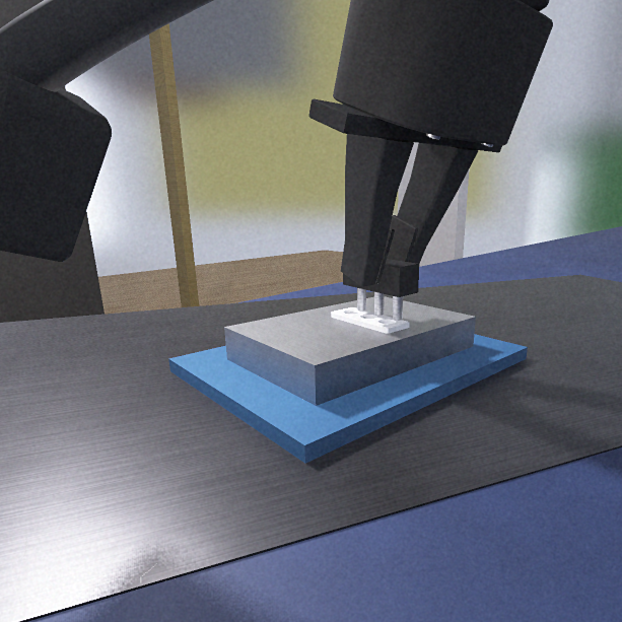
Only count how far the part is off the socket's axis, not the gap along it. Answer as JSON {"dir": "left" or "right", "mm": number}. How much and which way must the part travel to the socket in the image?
{"dir": "left", "mm": 5}

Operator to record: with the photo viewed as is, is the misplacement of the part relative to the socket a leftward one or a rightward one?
Rightward

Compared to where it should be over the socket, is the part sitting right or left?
right

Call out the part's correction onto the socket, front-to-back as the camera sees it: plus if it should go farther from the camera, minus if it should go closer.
-4 mm

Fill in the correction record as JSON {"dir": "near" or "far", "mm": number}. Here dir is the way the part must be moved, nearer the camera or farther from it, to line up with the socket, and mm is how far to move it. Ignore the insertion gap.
{"dir": "near", "mm": 4}

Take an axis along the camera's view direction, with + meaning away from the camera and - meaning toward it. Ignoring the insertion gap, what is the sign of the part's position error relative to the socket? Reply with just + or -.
+
